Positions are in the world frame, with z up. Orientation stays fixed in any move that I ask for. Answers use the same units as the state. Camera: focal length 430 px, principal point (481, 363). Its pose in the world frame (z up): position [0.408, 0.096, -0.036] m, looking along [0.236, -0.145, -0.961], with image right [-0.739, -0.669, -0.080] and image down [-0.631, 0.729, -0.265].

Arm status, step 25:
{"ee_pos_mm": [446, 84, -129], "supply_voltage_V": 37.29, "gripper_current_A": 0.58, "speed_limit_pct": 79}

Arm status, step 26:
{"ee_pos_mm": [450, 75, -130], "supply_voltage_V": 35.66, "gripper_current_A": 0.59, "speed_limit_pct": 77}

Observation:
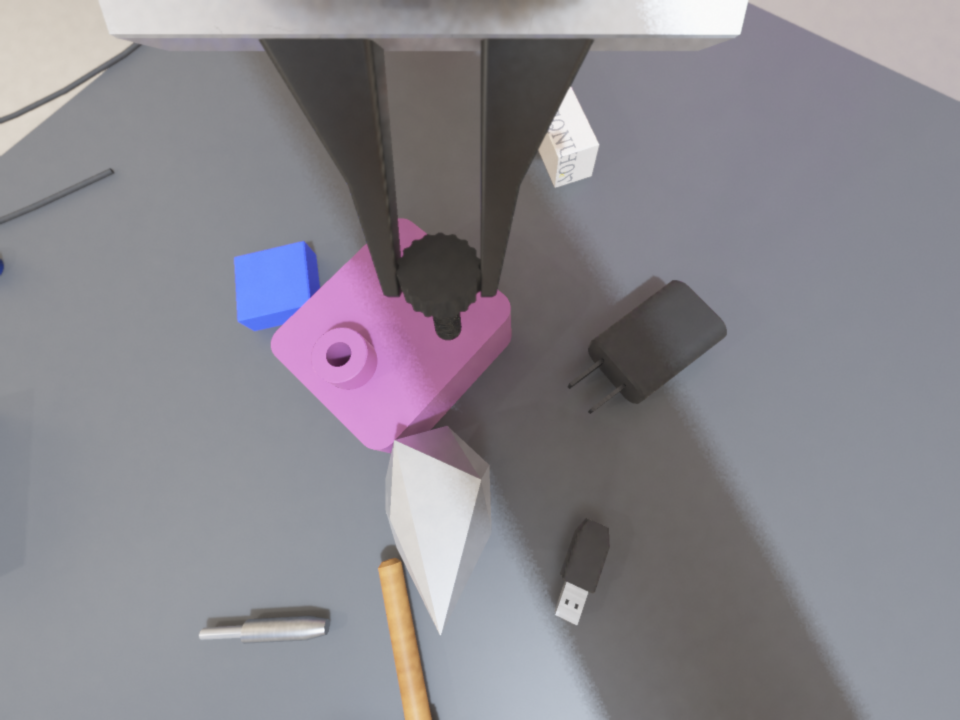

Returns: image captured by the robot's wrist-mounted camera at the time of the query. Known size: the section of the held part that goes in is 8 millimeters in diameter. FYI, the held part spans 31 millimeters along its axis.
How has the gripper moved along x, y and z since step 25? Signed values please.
[4, -9, -1]
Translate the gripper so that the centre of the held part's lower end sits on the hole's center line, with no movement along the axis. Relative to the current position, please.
[30, 28, 0]
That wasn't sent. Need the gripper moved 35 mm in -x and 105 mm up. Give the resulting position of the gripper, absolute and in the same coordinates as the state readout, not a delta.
[415, 75, -25]
